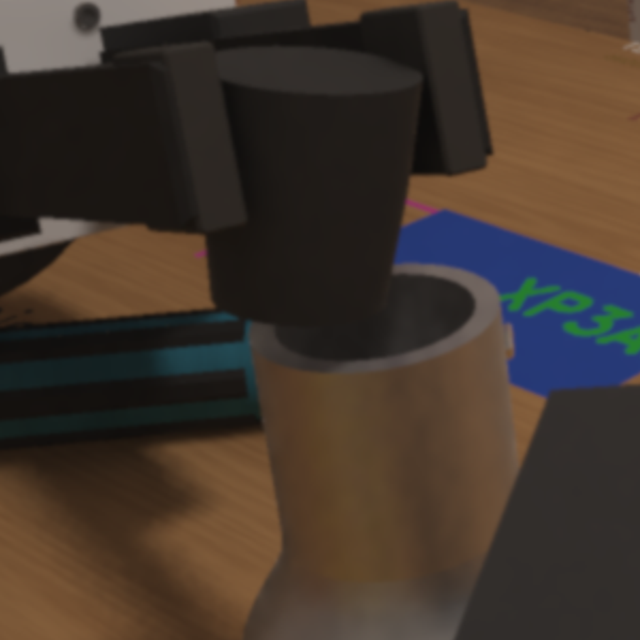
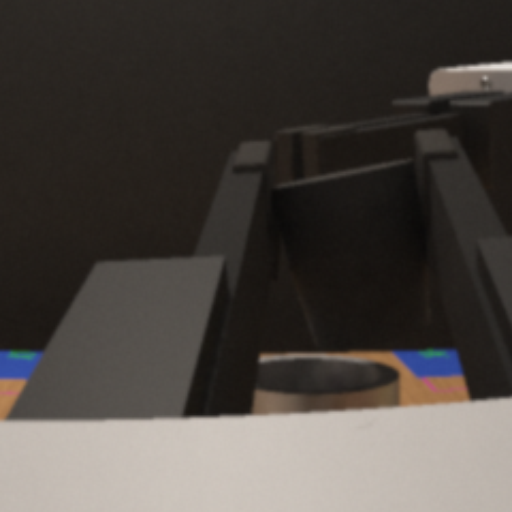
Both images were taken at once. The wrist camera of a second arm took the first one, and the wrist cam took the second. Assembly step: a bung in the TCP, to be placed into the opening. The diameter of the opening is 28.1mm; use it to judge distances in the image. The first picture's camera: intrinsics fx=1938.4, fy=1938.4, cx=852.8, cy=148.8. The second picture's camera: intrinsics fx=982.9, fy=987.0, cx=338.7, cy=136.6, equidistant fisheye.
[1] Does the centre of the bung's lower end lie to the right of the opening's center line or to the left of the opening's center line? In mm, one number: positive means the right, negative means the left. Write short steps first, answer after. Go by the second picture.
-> Leading end at (372, 332), opening at (310, 372)
Gap along the axis ≈ 7.7 mm
Pushed straight in, it lands at (372, 370)
Its miss has a component of 61.3 px to the right
Scale that way ≈ 5.07 px/mm
Offset = 61.3 / 5.07 = 12.1 mm
=> +12.1
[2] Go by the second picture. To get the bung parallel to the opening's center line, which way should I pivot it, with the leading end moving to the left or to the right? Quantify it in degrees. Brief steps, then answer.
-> Leading end at (372, 332)
30 mm back along its center line: (343, 183)
If it were straight, that would be at (374, 180)
The difference has a component of 31.5 px to the left
At about 5.12 px/mm, that's 31.5 / 5.12 = 6.2 mm
Its rear end leans asin(6.2 / 30) = 12° that way, so its leading end points to the right
=> 12° left
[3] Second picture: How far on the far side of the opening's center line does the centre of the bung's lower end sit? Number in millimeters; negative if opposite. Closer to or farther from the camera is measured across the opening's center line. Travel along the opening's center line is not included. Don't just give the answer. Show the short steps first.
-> The second picture: leading end at (372, 332), opening at (310, 372)
The first picture: leading end at (299, 298), opening at (376, 315)
Let g be the gap along the axis, d the offset away from the second picture's camera, and s the offset to the right in the second picture
s ≈ 12.1 mm
In the second picture it looks 8.0 mm out along the axis: 0.97 g + 0.23 d - 0.01 s = 8.0
In the first picture it looks 3.8 mm out along the axis: 0.91 g - 0.38 d - 0.19 s = 3.8
Solving: g = 7.8 mm, d = 2.6 mm
=> +2.6
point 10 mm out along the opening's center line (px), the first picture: (367, 251)
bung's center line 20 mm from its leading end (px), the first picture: (307, 156)
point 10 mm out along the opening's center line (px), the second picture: (311, 322)
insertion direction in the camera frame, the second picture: [-0.01, 1.00, -0.01]
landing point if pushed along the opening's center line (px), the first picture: (307, 349)
